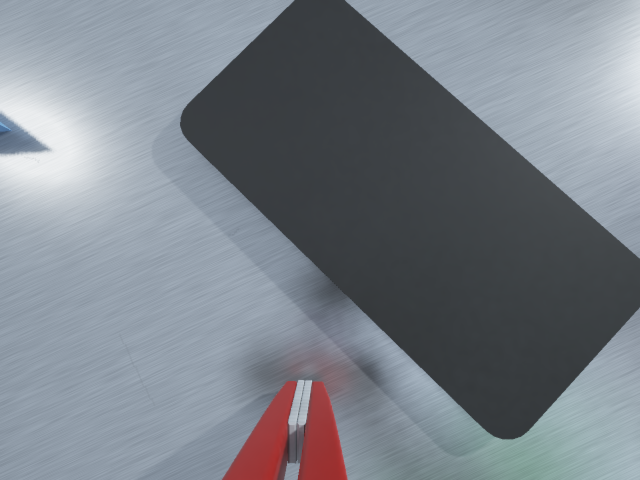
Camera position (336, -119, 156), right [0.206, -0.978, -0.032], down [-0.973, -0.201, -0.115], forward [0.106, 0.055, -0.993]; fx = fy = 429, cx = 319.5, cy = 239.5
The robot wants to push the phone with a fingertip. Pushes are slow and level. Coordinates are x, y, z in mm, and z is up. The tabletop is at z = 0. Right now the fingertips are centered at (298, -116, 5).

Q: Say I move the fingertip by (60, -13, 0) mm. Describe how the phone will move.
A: It slides along with almost no turn.

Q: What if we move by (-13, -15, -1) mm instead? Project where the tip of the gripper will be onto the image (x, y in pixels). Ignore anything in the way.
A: (341, 443)
